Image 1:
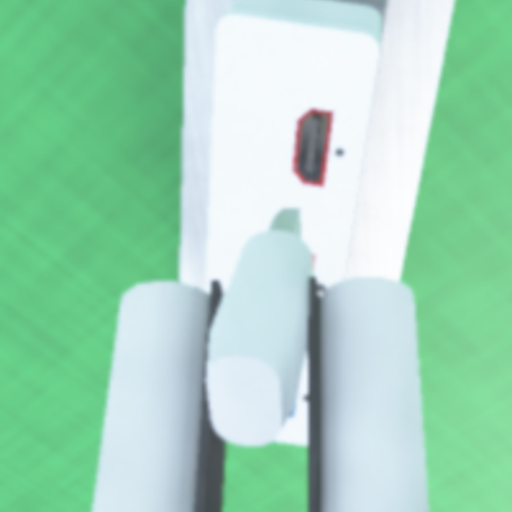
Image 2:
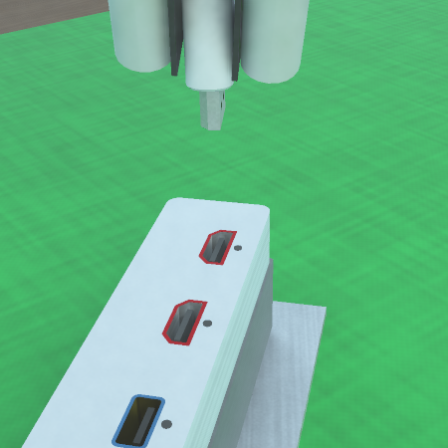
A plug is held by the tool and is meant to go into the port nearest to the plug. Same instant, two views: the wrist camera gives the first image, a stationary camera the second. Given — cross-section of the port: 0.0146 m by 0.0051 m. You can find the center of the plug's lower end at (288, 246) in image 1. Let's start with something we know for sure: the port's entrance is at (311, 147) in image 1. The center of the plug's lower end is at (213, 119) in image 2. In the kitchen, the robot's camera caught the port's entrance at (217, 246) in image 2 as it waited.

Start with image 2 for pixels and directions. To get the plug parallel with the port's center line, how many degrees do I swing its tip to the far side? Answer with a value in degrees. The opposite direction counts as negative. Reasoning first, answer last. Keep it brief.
If it were straight, the plug would be seen about 67° from end-on
It's seen about 70° from end-on
Its rear end leans 70 - 67 = 3° to the far side, so its tip points to the near side
Answer: 3

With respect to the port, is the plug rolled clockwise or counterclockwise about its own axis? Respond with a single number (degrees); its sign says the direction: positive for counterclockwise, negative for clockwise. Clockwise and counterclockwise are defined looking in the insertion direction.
8

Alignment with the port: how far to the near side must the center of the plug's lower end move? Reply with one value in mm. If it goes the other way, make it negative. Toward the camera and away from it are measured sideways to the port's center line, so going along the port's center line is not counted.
-0.1

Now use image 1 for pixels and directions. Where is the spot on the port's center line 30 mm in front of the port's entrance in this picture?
(291, 233)

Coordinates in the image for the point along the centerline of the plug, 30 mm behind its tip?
(252, 373)

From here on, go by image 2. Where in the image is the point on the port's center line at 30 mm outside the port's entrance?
(213, 133)

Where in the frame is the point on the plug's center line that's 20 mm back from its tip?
(209, 28)

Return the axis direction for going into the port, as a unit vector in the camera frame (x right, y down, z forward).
[0.02, 0.82, 0.57]

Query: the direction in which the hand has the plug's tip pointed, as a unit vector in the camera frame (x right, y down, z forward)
[0.03, 0.84, 0.54]

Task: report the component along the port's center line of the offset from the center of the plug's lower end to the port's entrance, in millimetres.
33.5 mm

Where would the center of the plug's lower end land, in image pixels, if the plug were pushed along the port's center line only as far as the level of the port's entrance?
(216, 246)

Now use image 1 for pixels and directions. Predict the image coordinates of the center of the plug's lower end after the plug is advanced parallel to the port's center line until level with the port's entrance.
(311, 148)

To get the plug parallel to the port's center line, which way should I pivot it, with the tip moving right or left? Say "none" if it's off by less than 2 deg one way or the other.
none
